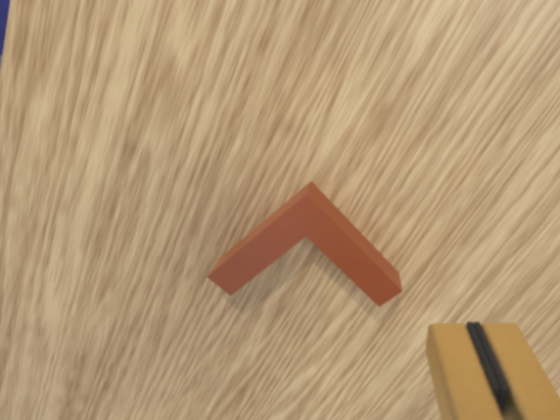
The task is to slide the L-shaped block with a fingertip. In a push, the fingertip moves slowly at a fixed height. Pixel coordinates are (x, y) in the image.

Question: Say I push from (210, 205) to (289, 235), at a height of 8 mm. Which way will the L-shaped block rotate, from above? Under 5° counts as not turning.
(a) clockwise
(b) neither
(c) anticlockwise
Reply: b

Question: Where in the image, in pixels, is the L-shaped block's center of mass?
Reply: (309, 247)

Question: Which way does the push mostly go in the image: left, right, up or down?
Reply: right
